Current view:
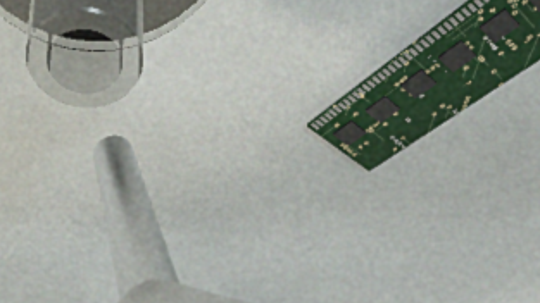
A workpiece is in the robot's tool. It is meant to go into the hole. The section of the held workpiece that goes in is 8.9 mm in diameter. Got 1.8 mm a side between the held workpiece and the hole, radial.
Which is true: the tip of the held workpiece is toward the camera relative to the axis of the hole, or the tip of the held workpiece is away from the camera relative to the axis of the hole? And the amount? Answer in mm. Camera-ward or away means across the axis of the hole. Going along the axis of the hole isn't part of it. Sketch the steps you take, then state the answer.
Tip at (113, 154), hole at (84, 62)
Gap along the axis ≈ 7.6 mm
Pushed straight in, it lands at (113, 122)
Its miss has a component of 57.7 px away from the camera
Scale that way ≈ 4.75 px/mm
Offset = 57.7 / 4.75 = 12.1 mm
Final answer: 12.1 mm away
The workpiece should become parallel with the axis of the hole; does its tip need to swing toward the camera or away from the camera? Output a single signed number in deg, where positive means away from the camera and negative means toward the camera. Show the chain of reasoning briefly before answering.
If it were straight, the workpiece would be seen about 46° from end-on
It's seen about 32° from end-on
Its tail end leans 46 - 32 = 14° toward the camera, so its tip points away from the camera
Final answer: -14
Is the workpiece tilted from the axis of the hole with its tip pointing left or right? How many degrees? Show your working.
Tip at (113, 154)
30 mm back along its center line: (142, 265)
If it were straight, that would be at (110, 299)
The difference has a component of 29.4 px right
At about 6.64 px/mm, that's 29.4 / 6.64 = 4.4 mm
Its tail end leans asin(4.4 / 30) = 8° that way, so its tip points left
Final answer: 8 degrees left
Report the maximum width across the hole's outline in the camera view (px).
76
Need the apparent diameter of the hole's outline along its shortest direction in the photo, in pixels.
64
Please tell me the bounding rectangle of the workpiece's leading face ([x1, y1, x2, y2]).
[93, 135, 133, 172]
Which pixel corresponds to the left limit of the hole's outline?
(46, 60)
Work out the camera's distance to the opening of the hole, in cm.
12.6 cm
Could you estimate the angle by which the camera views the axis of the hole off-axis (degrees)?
39
